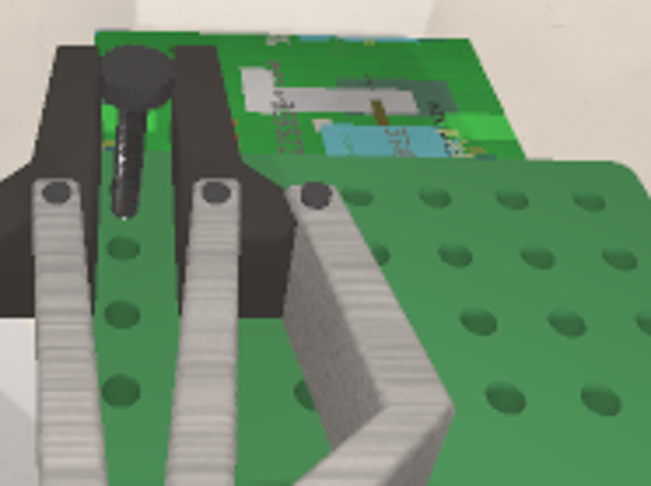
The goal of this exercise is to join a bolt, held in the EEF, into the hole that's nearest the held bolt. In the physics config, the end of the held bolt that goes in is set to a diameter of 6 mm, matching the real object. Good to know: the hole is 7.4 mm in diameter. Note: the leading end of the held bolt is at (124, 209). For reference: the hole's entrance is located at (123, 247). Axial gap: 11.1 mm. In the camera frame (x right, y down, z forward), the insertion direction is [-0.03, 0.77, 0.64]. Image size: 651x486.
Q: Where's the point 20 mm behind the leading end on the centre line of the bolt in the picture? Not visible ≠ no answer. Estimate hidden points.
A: (130, 137)

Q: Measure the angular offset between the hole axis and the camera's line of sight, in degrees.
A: 42.7

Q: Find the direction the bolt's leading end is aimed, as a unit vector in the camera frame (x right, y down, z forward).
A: [-0.07, 0.77, 0.64]

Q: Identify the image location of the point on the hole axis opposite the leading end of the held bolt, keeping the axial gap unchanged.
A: (124, 211)

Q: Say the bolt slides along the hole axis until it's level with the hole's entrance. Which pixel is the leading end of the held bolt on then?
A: (123, 246)

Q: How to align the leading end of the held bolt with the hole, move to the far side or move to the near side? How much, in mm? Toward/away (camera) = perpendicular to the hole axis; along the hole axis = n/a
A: 0.5 mm to the near side

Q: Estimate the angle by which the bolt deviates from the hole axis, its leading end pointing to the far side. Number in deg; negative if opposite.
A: 0.0

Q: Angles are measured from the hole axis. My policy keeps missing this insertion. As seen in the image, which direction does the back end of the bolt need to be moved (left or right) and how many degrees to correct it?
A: Left, 2.2 degrees
